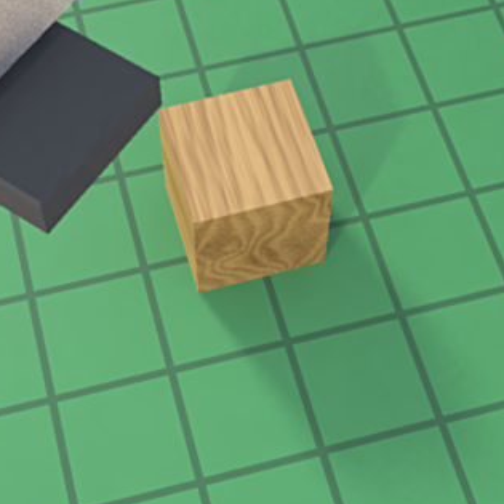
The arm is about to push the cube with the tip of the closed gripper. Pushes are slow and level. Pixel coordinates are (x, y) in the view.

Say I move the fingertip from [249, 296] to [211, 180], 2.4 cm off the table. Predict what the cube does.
It slides, and turns clockwise by about 50° (seen from above).
